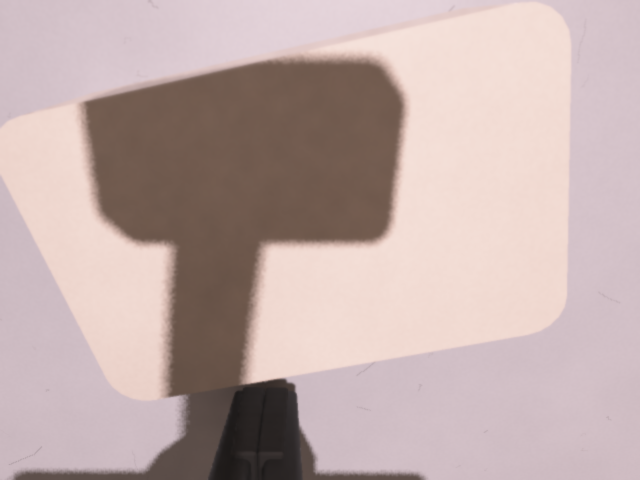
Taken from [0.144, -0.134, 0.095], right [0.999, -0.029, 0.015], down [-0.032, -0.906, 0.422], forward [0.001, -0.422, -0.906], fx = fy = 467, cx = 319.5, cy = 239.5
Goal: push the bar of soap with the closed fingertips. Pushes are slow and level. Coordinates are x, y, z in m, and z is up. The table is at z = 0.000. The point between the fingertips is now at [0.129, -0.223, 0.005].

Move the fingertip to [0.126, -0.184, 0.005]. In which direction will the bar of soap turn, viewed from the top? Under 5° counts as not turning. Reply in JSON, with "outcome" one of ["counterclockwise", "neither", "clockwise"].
{"outcome": "clockwise"}

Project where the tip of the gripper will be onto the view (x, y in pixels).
[236, 273]

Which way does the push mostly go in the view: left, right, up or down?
up

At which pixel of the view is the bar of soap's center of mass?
[304, 210]
